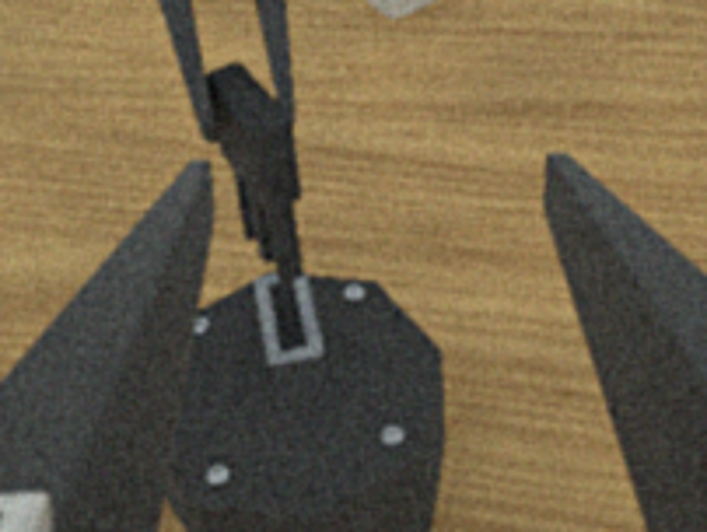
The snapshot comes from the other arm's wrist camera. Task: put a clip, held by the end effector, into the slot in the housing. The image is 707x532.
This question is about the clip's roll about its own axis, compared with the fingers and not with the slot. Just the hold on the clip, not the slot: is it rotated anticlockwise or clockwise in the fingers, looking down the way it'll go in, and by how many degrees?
Anticlockwise, 20°
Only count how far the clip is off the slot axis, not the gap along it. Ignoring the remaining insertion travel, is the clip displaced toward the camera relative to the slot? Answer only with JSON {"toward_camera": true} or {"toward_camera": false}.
{"toward_camera": false}
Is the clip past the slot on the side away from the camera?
Yes
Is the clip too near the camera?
No
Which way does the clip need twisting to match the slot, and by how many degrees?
Clockwise, 20°
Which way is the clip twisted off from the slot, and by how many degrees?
Counterclockwise, 20°
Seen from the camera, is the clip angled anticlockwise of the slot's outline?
Yes
